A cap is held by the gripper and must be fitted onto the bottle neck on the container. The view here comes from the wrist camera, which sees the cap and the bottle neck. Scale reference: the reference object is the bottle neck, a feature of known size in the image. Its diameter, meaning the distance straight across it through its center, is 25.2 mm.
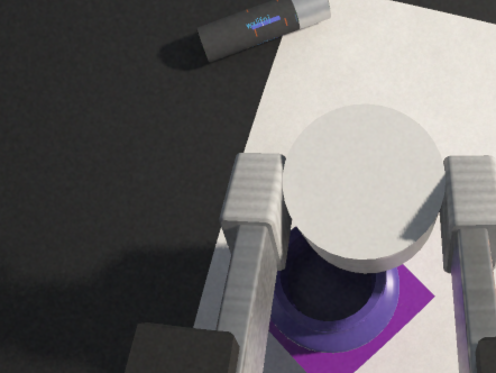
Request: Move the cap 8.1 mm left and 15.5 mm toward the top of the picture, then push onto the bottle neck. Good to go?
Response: Not yet. That move goes the wrong way. Tilt the cap's rear end 5 deg right, pivoting on its leading end. Move the cap 8.1 mm left and 15.5 mm toward the bottom of the picture. Then push it straight on.
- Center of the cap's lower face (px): (367,204)
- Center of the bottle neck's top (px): (327,273)
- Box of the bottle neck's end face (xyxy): [271, 219, 384, 329]
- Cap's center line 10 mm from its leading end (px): (365,192)
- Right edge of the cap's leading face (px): (437,204)
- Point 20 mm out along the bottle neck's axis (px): (325,261)
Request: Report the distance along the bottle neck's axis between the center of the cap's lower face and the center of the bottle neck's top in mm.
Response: Hard to tell from nearly end-on: roughly 0 to 12 mm. A side view would settle it.
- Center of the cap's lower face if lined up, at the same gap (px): (327,273)
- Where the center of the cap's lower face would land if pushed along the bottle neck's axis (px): (366,205)
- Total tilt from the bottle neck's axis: 5 deg
